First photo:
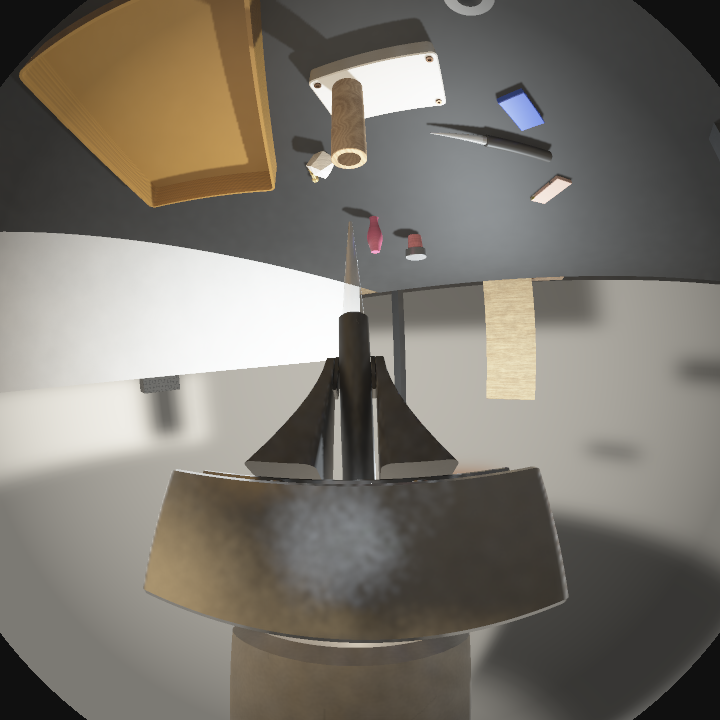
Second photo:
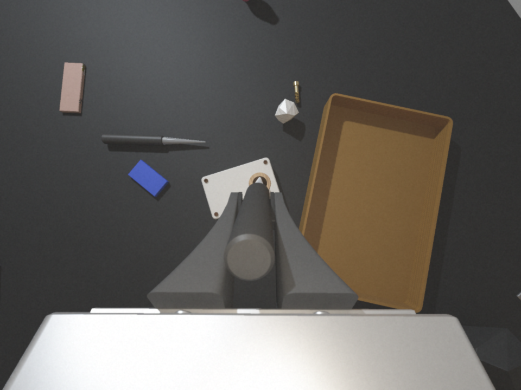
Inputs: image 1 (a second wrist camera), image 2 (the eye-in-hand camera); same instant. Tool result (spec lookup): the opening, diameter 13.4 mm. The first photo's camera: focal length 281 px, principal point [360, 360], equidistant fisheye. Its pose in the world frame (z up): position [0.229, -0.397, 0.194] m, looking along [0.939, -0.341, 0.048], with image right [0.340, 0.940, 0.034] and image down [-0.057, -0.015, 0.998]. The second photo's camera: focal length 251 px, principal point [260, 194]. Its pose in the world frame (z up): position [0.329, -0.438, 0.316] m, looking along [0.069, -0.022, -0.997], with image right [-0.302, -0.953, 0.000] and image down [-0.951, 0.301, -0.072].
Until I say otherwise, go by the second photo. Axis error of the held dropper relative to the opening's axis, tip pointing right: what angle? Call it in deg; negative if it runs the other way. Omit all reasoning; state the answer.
+1
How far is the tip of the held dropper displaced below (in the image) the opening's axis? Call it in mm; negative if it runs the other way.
+2
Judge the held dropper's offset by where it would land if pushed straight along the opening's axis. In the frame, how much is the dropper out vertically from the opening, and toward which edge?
2 mm, toward the bottom edge
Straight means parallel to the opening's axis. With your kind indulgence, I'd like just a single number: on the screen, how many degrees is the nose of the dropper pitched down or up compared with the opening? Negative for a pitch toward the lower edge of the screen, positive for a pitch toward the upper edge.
+17°
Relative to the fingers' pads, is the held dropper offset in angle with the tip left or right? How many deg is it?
Right, 1 degree
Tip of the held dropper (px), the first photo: [350, 222]
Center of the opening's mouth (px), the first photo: [349, 159]
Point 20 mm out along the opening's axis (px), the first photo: [349, 187]
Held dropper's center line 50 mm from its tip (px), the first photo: [353, 310]
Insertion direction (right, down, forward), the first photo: [-0.03, -1.00, -0.05]
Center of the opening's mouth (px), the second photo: [259, 183]
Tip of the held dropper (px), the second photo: [259, 178]
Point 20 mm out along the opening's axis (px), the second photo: [259, 180]
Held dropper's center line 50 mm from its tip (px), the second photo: [257, 192]
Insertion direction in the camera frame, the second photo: [0.00, 0.07, 1.00]
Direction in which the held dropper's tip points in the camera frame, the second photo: [0.02, -0.22, 0.98]
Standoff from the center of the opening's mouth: 43 mm
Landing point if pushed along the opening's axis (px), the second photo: [259, 184]
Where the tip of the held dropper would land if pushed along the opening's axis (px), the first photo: [348, 157]
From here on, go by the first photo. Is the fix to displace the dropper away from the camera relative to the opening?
Yes
